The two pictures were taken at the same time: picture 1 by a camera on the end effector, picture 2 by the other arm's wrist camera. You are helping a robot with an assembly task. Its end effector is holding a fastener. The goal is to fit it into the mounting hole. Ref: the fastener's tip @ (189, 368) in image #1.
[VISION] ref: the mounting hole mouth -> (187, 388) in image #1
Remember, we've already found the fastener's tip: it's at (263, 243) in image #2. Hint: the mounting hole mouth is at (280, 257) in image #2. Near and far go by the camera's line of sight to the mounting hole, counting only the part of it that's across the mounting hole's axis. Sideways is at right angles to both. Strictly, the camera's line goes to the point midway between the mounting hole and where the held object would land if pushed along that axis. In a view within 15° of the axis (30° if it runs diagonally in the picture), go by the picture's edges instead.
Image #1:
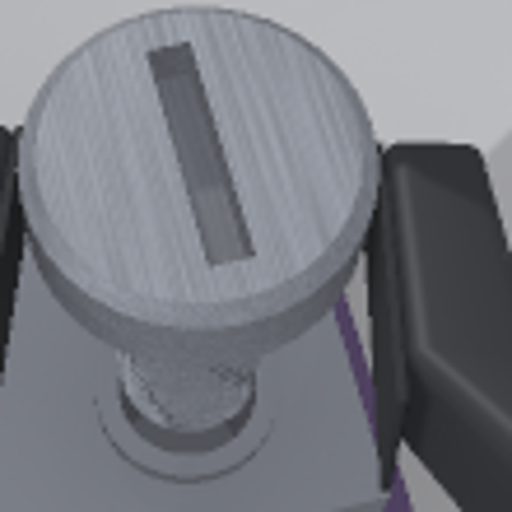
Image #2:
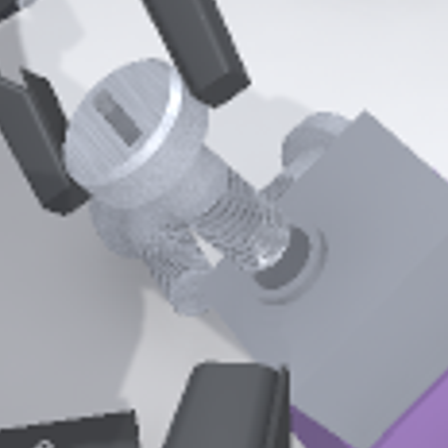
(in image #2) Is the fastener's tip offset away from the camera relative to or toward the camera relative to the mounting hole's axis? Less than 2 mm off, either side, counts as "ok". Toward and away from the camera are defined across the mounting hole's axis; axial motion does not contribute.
ok

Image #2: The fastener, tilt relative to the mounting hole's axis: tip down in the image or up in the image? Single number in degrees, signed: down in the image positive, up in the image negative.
+1

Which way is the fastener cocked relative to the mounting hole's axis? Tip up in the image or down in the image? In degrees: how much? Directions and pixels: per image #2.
Down, 1°

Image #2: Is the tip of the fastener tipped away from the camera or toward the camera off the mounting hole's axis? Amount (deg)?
0°

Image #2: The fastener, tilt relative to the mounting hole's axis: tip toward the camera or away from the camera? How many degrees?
0°
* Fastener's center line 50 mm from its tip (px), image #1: (198, 168)
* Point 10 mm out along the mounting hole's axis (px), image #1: (191, 359)
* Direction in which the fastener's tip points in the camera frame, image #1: [0.04, 0.47, 0.88]
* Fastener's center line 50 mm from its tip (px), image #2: (126, 125)
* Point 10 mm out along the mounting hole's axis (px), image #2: (255, 237)
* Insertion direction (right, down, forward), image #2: [0.53, 0.40, 0.75]
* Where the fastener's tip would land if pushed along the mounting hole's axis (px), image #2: (281, 257)
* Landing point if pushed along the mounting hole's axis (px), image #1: (186, 388)
